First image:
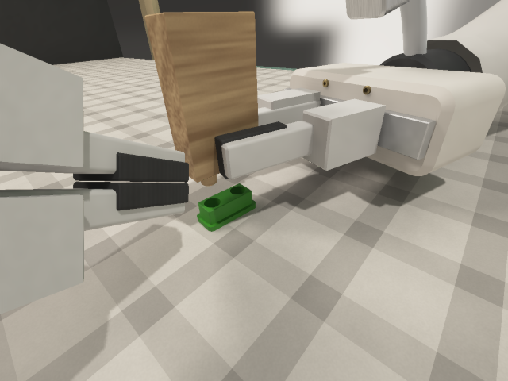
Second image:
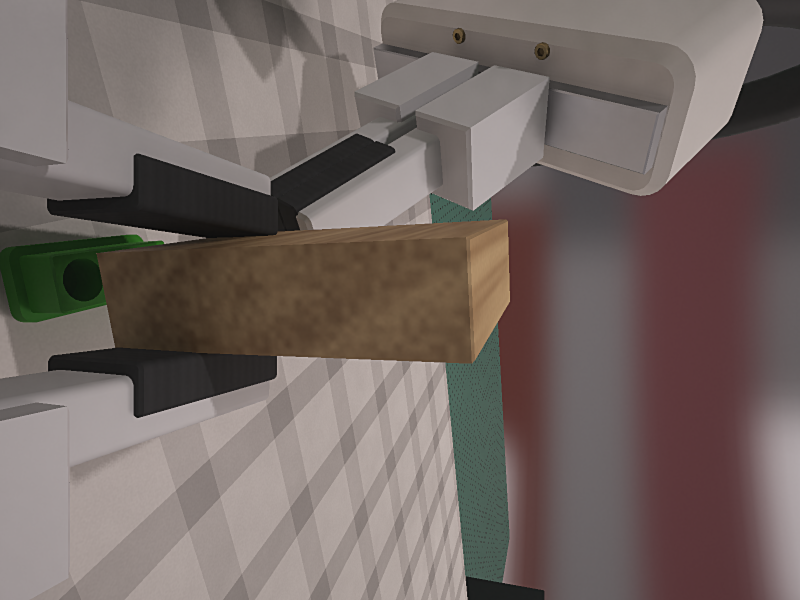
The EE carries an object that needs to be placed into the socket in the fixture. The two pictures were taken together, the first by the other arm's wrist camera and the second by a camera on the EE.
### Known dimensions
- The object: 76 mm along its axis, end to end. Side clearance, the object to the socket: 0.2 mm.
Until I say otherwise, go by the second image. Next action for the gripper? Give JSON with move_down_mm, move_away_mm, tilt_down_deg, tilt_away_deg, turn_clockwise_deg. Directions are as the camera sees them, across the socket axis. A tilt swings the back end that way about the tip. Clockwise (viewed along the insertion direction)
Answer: {"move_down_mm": -2.5, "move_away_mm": 1.0, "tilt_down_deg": 0, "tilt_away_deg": 0, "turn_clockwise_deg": 0}
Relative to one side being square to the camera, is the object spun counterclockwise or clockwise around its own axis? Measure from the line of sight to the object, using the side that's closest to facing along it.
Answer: counterclockwise
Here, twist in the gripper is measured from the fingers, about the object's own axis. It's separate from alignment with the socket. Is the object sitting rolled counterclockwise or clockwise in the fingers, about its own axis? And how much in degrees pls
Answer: counterclockwise, 11°
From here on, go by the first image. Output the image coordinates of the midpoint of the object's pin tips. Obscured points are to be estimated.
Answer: [222, 176]
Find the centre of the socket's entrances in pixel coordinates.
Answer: [225, 196]
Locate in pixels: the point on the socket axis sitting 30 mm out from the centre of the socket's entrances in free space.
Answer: [219, 148]
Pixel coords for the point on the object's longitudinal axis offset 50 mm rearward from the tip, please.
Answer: [210, 82]
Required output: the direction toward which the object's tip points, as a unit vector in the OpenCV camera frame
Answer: [0.04, 0.84, 0.55]
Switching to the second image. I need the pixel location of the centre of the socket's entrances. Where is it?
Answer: [119, 273]
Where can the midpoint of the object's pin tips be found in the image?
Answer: [156, 283]
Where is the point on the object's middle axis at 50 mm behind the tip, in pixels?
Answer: [359, 279]
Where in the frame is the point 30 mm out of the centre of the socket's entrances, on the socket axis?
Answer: [225, 270]
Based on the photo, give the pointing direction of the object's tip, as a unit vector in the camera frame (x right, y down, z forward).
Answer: [-0.95, 0.00, 0.32]
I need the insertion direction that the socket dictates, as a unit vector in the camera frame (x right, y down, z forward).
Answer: [-0.95, 0.00, 0.32]
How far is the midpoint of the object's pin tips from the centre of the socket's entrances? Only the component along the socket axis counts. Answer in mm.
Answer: 12 mm
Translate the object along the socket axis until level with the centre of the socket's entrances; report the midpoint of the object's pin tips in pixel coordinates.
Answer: [116, 283]
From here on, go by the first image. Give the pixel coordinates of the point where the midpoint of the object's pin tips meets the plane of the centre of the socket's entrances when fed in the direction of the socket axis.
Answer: [225, 193]
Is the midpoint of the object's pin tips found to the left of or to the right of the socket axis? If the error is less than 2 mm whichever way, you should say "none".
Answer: none
